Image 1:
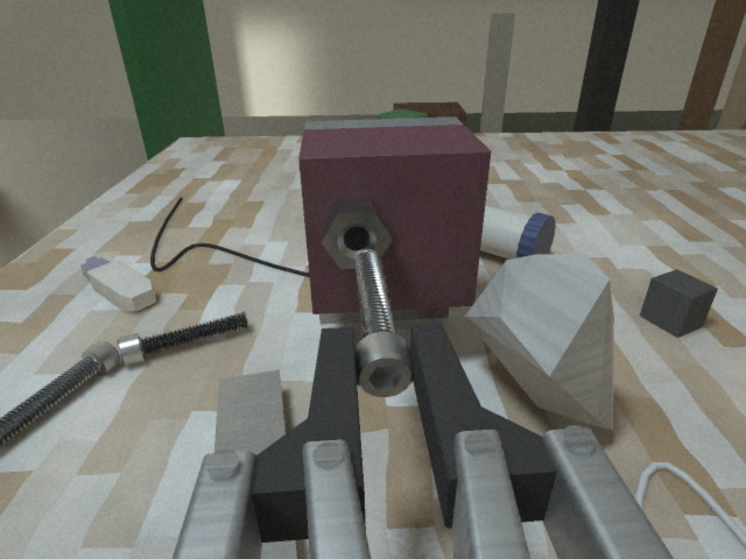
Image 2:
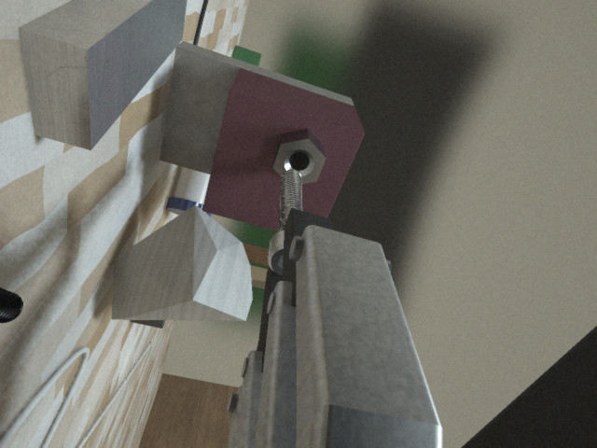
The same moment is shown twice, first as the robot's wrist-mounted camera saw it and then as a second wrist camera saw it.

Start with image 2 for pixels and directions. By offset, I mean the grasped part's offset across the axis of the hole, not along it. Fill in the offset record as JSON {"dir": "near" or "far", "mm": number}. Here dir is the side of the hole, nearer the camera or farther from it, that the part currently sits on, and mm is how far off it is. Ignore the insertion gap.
{"dir": "far", "mm": 2}

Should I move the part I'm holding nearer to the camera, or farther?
I should move it nearer.

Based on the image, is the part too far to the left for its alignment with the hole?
Yes

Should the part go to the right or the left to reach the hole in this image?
The right
